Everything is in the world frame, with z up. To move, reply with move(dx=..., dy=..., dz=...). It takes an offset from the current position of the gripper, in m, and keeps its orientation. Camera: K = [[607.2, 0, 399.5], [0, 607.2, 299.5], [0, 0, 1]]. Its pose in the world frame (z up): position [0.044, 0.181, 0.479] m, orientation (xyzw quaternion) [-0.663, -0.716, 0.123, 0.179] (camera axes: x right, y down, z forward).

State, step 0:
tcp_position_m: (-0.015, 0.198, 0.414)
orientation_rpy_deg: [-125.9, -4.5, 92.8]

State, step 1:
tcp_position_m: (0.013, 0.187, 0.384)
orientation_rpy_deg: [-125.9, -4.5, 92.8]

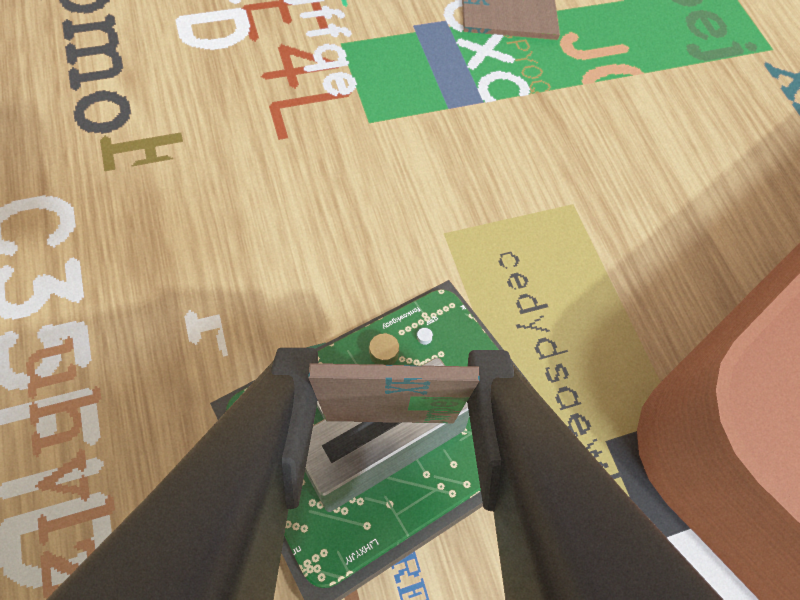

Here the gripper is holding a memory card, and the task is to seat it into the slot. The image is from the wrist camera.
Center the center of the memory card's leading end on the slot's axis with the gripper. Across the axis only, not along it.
move(dx=-0.002, dy=-0.001, dz=0.000)
